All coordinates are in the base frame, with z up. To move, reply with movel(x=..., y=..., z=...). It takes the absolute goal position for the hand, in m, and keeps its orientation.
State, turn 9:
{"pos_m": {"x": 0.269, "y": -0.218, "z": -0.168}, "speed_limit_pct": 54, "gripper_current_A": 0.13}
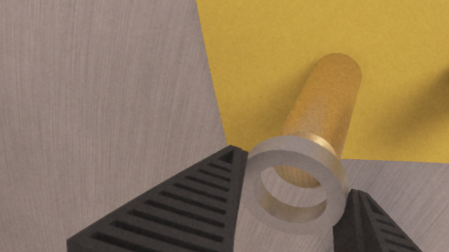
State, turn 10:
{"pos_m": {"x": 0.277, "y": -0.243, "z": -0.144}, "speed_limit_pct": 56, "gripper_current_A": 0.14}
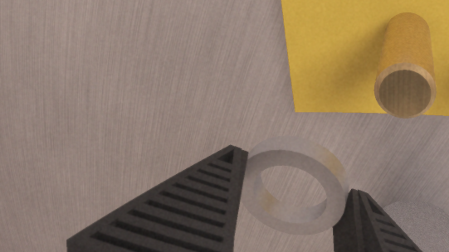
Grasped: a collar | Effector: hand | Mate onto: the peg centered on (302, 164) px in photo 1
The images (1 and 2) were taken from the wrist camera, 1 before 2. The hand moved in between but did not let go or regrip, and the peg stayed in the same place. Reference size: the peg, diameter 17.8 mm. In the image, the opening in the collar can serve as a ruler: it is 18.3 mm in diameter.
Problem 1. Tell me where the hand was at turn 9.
{"x": 0.269, "y": -0.218, "z": -0.168}
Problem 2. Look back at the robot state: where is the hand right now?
{"x": 0.277, "y": -0.243, "z": -0.144}
